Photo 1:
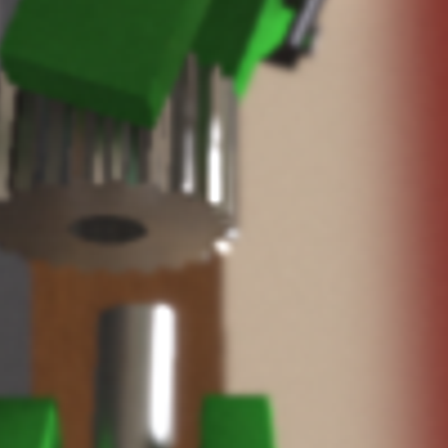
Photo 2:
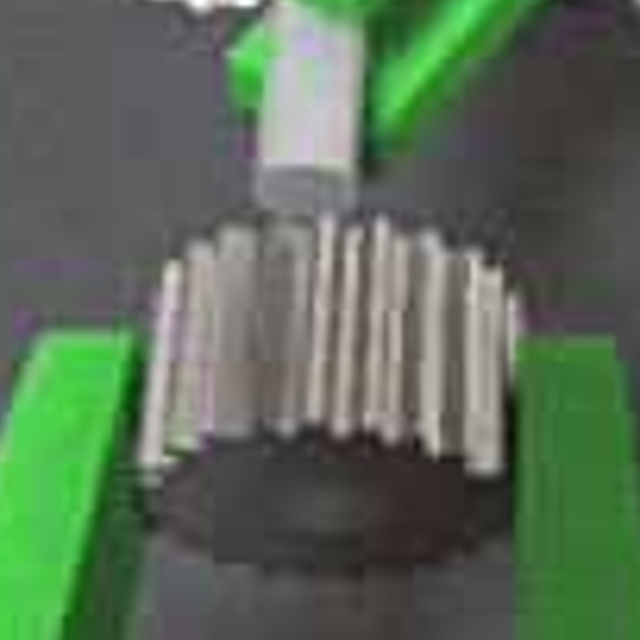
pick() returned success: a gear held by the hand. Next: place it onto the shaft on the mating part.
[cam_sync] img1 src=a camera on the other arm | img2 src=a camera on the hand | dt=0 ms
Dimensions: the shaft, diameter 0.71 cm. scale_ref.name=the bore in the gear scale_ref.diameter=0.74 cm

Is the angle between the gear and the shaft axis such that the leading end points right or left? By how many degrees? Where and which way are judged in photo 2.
0 degrees
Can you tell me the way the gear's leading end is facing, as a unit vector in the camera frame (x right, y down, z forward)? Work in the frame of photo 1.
[0.00, 0.92, -0.40]
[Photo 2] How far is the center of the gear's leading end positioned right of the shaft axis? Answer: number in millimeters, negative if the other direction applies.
2.8
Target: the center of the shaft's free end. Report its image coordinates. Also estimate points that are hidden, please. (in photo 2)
(304, 192)
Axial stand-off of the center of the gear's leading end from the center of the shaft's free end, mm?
7.6 mm
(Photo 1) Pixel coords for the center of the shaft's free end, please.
(136, 316)
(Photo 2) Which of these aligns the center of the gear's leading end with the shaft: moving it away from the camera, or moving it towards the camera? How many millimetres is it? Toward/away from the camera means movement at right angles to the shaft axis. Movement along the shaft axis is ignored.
Towards, 2.3 mm
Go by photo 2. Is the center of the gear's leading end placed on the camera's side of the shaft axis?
No
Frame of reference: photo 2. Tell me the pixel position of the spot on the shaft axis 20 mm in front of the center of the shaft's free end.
(281, 471)
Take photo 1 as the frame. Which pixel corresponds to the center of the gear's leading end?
(108, 230)
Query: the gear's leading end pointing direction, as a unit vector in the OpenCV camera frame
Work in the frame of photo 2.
[0.01, -0.81, 0.59]
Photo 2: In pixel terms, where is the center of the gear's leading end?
(338, 313)
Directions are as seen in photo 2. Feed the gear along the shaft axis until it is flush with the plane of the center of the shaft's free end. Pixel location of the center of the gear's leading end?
(345, 213)
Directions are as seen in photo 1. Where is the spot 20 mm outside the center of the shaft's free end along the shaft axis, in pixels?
(143, 122)
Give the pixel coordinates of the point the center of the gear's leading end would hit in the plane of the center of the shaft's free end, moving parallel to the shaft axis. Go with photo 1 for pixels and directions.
(104, 308)
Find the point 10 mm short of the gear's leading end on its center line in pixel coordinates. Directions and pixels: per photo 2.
(328, 454)
